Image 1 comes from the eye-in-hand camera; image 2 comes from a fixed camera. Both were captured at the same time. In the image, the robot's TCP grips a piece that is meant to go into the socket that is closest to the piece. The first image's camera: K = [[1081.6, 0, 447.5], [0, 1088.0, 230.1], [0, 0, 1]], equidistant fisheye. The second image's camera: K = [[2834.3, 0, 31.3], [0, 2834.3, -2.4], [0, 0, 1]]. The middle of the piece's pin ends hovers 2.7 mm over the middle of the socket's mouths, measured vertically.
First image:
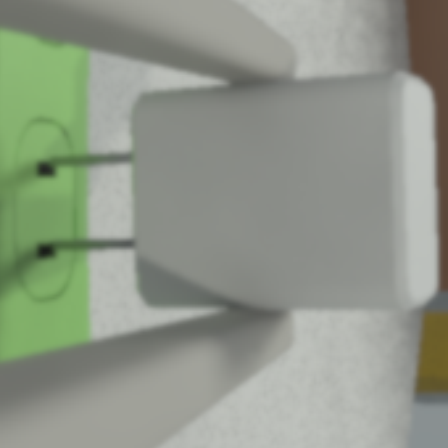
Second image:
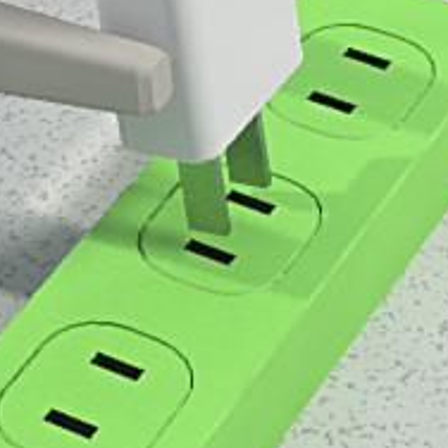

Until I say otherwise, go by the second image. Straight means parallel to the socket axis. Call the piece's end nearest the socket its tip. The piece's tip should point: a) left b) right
a

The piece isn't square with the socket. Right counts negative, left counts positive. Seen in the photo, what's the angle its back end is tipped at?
9.7°

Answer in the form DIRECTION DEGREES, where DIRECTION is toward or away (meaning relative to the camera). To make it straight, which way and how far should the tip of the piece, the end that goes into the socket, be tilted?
away 6.4

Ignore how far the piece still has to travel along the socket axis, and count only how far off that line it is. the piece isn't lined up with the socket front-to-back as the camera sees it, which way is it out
back, away from the camera

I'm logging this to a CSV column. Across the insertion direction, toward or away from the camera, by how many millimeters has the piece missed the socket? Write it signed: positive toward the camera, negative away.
-1

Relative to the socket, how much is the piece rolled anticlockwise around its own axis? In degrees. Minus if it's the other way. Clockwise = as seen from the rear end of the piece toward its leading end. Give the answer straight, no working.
0.0

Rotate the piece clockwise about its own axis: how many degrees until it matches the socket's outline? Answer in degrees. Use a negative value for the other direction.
0.0
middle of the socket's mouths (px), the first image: (46, 209)
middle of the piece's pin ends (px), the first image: (60, 203)
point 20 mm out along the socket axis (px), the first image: (164, 209)
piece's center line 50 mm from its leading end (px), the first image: (360, 192)
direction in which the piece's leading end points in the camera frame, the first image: [-0.96, 0.02, 0.28]
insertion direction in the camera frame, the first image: [-1.00, 0.00, 0.08]
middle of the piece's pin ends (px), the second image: (231, 208)
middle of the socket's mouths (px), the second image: (230, 227)
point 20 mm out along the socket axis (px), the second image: (234, 120)
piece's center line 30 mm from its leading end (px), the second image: (202, 31)
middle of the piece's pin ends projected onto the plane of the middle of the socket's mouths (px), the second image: (230, 222)
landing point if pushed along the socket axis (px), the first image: (45, 203)

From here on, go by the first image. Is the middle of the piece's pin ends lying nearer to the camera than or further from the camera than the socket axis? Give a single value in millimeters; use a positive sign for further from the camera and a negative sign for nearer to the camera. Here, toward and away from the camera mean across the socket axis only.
0
